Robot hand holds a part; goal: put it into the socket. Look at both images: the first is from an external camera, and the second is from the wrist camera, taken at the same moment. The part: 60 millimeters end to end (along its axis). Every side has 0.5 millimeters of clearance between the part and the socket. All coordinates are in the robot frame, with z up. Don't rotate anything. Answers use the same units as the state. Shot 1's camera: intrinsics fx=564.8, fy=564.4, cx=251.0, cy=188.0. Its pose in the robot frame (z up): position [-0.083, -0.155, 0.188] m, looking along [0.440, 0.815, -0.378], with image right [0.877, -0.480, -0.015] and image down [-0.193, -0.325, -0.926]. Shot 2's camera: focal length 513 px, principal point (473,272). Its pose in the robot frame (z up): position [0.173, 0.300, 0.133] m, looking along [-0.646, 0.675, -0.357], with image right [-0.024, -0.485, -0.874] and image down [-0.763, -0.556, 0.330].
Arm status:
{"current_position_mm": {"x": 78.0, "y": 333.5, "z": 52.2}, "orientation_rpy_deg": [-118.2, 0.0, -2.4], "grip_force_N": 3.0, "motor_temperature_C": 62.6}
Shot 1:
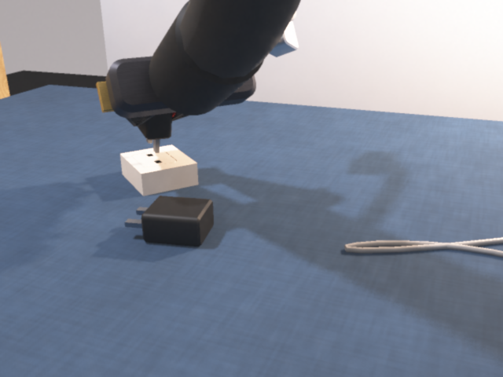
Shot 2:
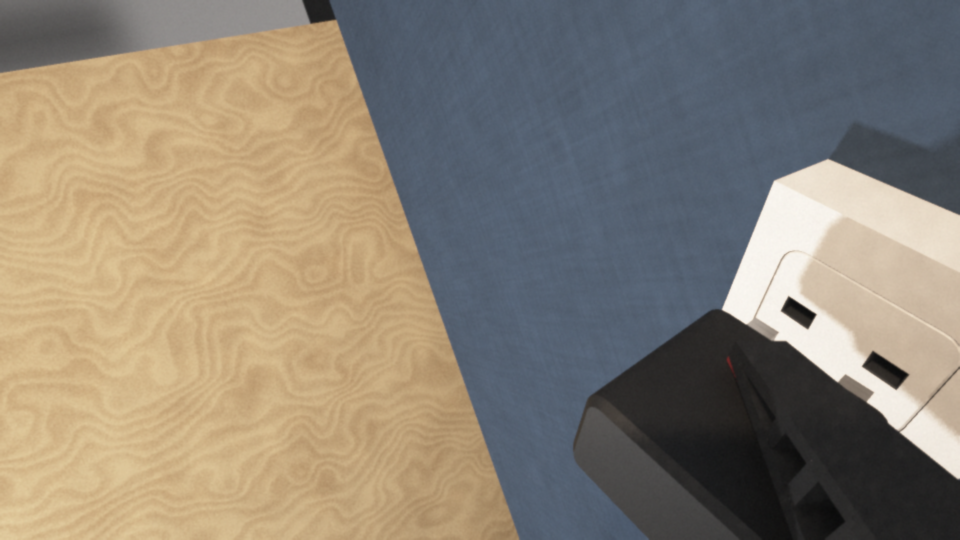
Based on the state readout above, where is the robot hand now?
{"x": 78.0, "y": 333.5, "z": 52.2}
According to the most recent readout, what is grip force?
3.0 N
